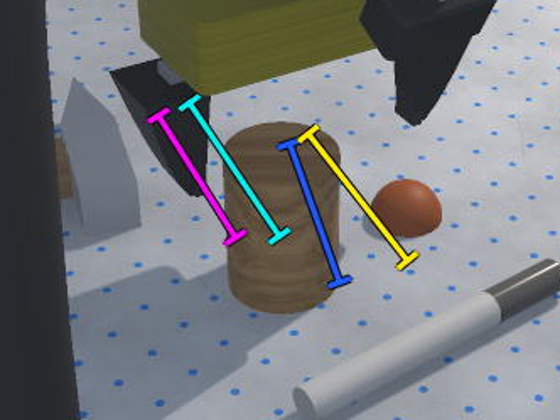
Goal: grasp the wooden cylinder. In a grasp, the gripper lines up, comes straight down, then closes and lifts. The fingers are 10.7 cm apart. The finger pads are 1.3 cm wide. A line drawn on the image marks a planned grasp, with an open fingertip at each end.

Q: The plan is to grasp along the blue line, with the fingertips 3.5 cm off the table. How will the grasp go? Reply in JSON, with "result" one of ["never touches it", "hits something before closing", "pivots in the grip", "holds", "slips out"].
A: {"result": "holds"}
